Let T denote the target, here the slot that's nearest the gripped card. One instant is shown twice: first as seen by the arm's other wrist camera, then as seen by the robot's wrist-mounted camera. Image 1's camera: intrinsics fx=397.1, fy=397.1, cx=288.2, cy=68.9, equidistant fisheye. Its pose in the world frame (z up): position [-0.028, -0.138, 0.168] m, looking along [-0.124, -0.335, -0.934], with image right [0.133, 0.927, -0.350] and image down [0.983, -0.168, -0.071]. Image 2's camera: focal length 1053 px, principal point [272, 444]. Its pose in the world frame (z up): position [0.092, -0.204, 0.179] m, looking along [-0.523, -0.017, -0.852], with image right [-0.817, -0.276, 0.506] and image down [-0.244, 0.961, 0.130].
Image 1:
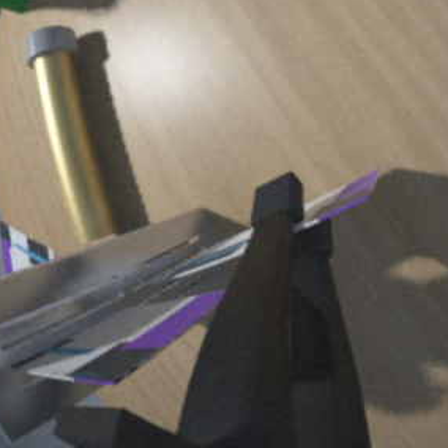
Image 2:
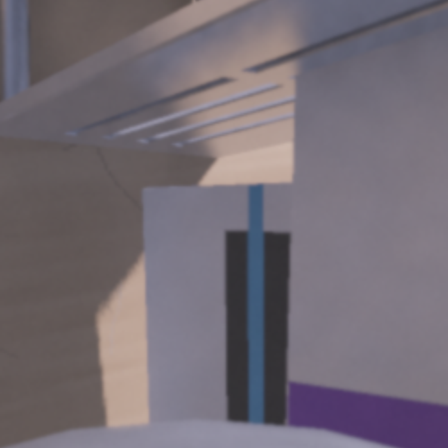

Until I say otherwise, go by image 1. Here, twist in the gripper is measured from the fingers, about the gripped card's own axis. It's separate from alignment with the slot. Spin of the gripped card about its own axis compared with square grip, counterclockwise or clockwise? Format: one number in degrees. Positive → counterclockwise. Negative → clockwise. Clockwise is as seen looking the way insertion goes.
-30
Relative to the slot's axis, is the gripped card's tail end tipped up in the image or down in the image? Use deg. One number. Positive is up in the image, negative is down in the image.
4
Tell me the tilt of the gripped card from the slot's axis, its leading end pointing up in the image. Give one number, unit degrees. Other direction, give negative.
-4
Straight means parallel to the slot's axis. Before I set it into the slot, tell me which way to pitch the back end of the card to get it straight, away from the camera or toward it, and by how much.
Toward the camera by 3°
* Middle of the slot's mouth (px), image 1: [172, 266]
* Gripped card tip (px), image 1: [187, 262]
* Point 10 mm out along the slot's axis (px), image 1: [189, 262]
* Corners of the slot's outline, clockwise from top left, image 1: [131, 286], [204, 246], [205, 249], [133, 290]
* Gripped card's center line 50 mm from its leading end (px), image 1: [288, 221]
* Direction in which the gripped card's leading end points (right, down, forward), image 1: [-0.84, 0.50, 0.21]
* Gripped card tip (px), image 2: [217, 184]
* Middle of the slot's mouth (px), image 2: [218, 120]
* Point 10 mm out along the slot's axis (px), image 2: [217, 190]
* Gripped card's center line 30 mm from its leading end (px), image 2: [219, 385]
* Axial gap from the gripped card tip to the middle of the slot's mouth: 0.92 cm
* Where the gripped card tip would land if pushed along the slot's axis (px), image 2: [218, 120]
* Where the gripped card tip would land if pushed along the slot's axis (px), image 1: [172, 266]
